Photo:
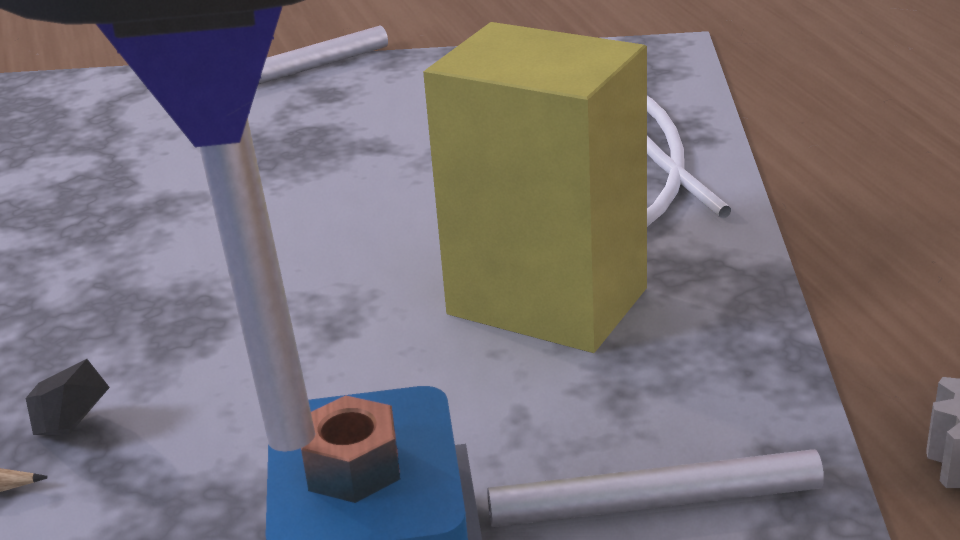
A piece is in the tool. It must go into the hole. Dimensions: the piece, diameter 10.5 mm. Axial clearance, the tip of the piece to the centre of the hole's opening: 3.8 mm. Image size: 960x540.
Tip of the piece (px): (291, 437)
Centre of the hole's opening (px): (347, 426)
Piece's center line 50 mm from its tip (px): (246, 233)
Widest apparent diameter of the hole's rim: 53 px
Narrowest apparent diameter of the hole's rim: 32 px
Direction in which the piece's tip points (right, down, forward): [0.13, 0.89, 0.44]
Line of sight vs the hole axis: 52°
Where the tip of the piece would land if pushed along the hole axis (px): (294, 451)
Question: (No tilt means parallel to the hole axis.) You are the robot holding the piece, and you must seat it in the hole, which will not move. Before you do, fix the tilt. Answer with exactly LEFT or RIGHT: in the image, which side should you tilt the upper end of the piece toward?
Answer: RIGHT
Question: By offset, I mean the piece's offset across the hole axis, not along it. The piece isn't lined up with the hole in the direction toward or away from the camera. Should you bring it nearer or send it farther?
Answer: Farther
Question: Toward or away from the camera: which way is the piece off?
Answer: Toward the camera
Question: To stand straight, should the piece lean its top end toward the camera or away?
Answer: toward
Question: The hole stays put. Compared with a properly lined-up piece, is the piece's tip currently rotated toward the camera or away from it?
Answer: The tip is rotated 6° toward the camera.
